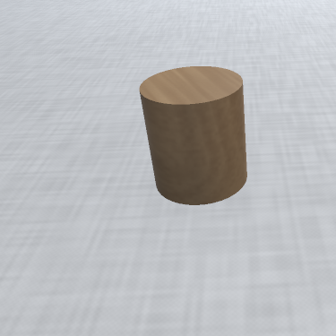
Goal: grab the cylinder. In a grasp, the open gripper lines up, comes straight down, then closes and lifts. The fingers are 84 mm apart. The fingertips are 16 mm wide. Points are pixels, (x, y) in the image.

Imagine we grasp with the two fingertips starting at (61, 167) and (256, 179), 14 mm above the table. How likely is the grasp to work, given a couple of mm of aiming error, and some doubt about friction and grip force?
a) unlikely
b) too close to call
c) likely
a
